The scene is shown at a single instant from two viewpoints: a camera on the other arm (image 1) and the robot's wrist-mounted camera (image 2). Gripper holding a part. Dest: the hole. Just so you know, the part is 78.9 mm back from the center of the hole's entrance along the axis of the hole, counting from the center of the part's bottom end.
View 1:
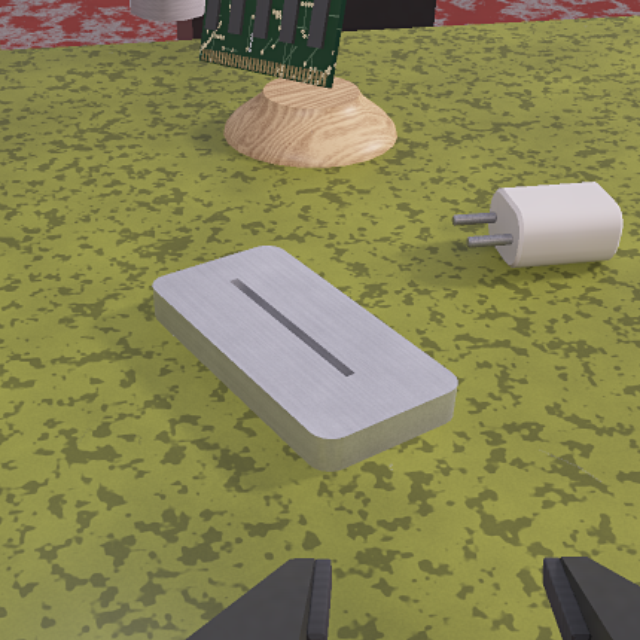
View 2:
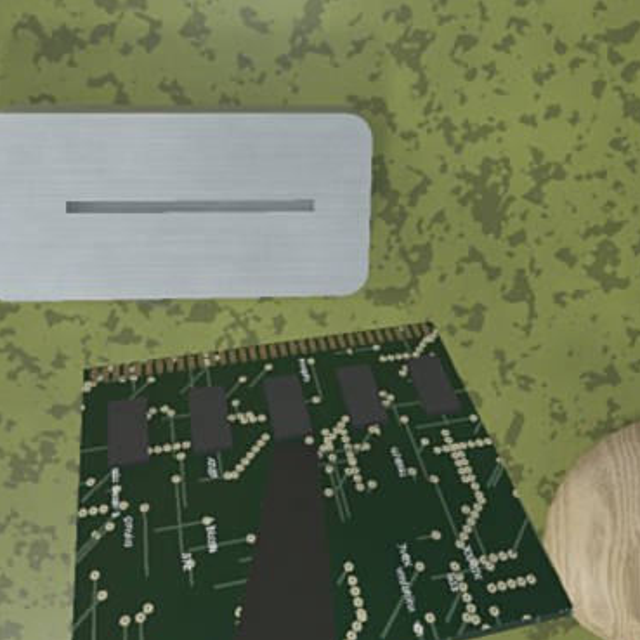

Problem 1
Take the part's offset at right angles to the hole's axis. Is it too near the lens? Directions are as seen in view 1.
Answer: No

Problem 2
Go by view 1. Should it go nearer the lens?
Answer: Yes

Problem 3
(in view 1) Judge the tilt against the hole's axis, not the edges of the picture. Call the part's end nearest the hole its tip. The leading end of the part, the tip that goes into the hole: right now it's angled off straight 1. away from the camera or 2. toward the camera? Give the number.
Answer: 2

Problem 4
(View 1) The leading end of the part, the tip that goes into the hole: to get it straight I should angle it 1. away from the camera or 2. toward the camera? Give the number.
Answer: 1

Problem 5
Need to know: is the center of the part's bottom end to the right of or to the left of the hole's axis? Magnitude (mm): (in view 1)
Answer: 9.5 mm left

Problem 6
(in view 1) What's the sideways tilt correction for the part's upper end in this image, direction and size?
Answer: Left, 8°

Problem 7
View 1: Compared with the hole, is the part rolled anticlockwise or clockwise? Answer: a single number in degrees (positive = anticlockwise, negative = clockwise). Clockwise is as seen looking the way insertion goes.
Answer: +1

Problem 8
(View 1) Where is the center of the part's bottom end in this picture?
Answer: (260, 73)

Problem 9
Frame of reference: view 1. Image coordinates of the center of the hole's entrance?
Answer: (288, 324)

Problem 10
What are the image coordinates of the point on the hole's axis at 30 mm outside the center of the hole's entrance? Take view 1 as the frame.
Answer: (289, 245)

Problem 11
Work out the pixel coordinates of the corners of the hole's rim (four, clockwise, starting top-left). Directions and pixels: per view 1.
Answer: (229, 281), (237, 278), (355, 373), (346, 376)

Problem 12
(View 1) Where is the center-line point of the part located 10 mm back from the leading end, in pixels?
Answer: (264, 38)

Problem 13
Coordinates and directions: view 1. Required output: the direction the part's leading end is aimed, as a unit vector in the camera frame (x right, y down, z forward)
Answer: [-0.15, 0.91, 0.38]

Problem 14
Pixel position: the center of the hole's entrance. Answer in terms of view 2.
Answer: (192, 206)

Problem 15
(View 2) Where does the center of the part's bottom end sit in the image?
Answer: (266, 346)

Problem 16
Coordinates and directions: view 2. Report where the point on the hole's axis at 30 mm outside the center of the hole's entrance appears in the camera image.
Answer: (182, 244)

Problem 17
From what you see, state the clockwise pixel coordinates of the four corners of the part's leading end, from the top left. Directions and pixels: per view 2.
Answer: (91, 367), (425, 321), (425, 327), (91, 373)

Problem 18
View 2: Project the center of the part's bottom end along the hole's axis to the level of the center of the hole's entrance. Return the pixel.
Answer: (264, 214)

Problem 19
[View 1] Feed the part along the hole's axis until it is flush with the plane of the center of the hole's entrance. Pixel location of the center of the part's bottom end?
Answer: (261, 295)
